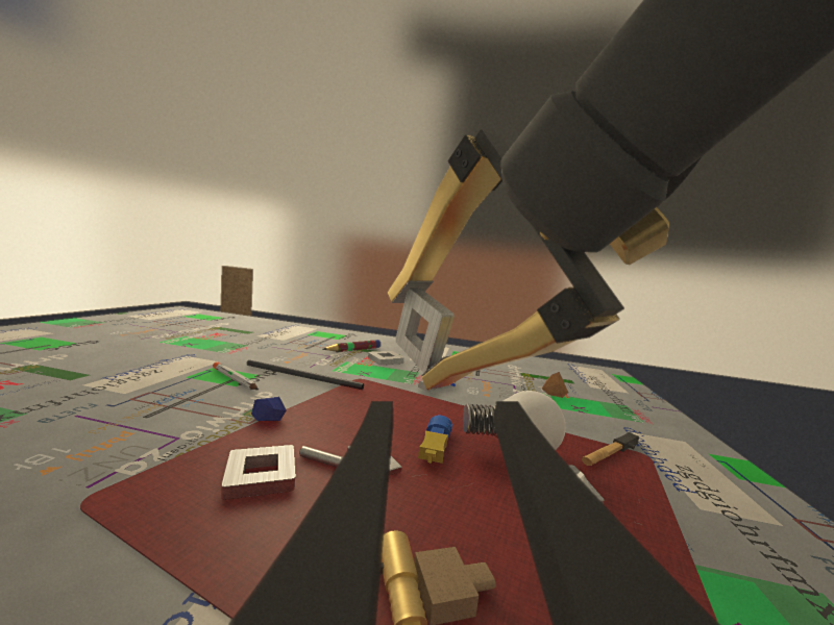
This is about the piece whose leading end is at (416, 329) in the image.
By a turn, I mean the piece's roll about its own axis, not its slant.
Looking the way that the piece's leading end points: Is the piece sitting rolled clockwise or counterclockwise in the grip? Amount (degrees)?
Clockwise, 31°
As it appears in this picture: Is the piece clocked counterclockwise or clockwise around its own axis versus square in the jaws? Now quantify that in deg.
Counterclockwise, 31°
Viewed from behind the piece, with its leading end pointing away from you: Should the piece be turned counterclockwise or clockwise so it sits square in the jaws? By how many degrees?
Counterclockwise, 31°
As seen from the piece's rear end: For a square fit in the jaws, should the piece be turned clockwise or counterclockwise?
Counterclockwise
